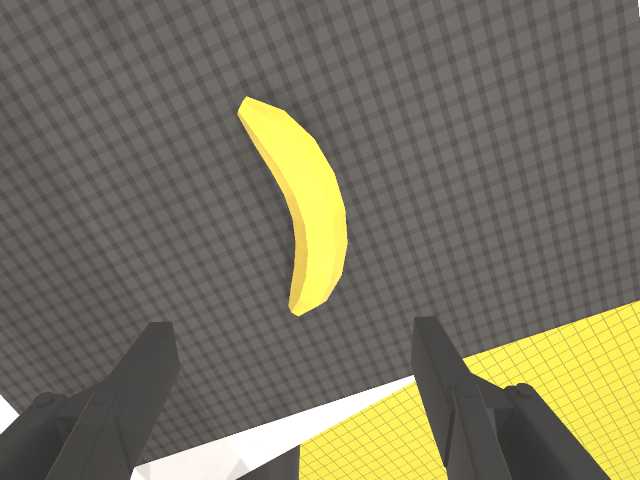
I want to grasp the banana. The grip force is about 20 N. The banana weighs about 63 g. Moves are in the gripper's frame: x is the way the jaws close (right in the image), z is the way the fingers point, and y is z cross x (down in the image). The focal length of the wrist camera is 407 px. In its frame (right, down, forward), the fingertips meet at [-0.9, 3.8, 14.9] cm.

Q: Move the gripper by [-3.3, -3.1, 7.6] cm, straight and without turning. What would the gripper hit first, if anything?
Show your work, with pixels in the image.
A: Path of the gripper's tip: [294, 344] to [235, 201]
Height above the table: 11.2 cm to 3.6 cm
Nothing is in the way.
Answer: Nothing
